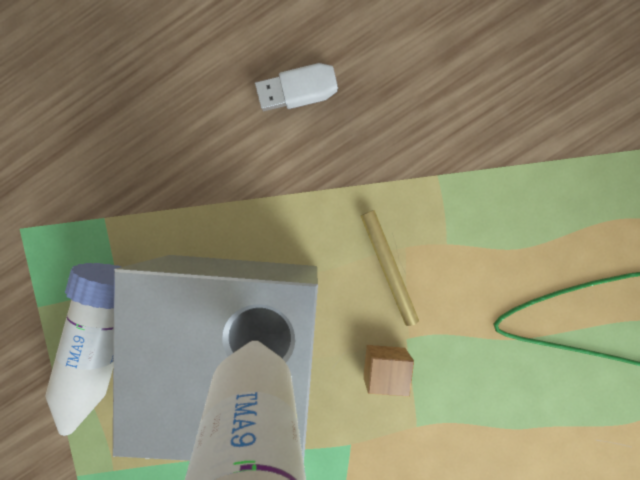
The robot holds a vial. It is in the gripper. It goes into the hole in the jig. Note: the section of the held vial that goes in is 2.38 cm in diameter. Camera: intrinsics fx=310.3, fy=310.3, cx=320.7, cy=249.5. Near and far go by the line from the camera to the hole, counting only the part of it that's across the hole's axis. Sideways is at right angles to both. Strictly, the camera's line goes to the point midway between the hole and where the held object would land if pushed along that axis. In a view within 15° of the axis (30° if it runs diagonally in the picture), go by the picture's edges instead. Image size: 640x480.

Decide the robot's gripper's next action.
Tilt the vial's rear end 11 degrees left, pivoting on its tip. Shift the vial 1.2 mm toward the camera. Then slide it straight in.
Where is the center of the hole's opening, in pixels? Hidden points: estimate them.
(259, 339)
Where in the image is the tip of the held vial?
(254, 348)
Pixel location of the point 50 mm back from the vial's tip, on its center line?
(247, 468)
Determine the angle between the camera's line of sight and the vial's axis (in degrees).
29 degrees
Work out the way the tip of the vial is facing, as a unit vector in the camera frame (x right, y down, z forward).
[-0.18, -0.21, 0.96]
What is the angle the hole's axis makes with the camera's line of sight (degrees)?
24 degrees
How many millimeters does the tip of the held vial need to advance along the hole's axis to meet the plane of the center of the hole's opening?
5.4 mm
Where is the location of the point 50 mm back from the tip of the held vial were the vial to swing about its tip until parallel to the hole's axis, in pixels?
(207, 449)
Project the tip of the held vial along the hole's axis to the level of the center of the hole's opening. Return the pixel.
(257, 342)
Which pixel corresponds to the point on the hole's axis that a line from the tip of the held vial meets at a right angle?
(256, 345)
